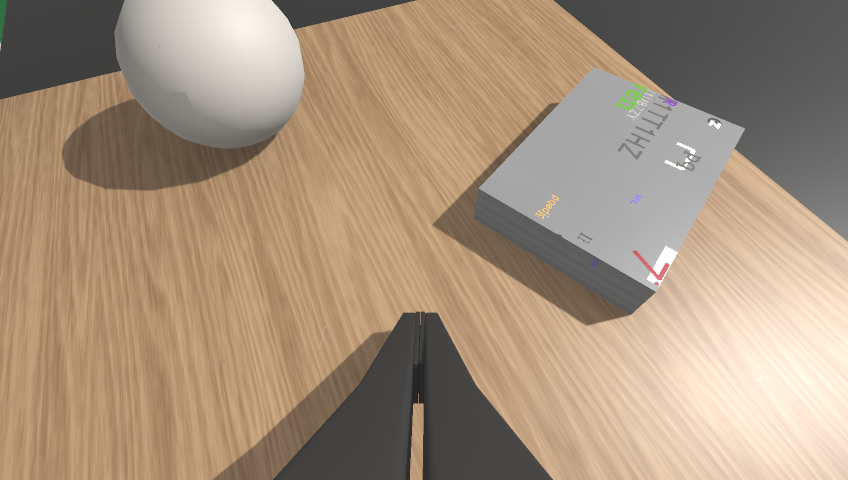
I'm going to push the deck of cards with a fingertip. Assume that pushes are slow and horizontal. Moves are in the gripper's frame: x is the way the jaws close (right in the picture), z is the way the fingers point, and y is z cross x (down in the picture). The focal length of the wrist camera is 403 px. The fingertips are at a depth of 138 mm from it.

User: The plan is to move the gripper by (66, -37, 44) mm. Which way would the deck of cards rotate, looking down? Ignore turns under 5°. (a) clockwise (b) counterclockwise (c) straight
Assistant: c
